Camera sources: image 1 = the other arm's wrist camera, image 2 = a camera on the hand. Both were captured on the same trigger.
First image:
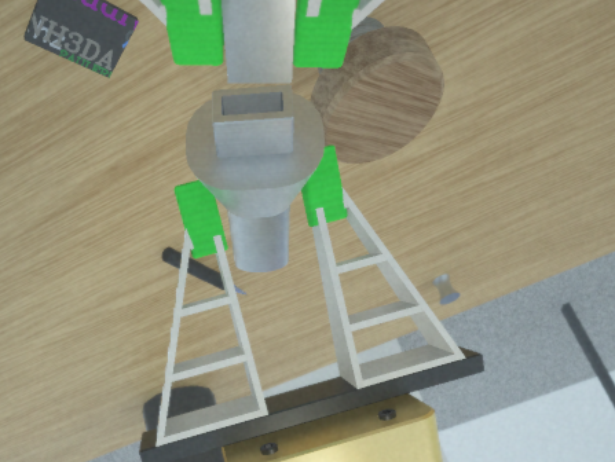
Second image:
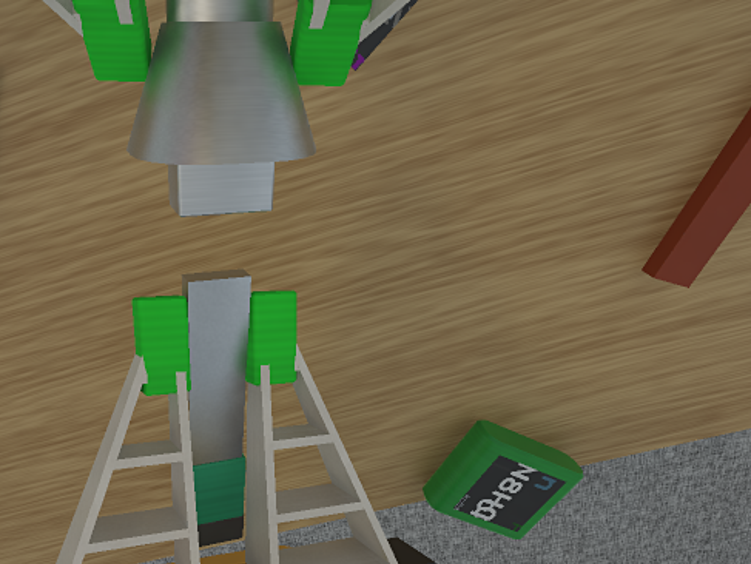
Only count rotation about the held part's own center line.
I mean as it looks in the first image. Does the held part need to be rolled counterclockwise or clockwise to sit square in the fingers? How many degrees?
15 degrees counterclockwise
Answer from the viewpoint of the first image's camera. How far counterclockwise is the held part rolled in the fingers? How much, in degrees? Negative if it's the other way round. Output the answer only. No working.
-15
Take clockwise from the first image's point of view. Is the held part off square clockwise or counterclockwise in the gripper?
Clockwise
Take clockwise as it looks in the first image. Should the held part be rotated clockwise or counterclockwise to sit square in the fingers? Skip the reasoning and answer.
Counterclockwise
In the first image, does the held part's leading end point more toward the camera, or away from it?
Toward
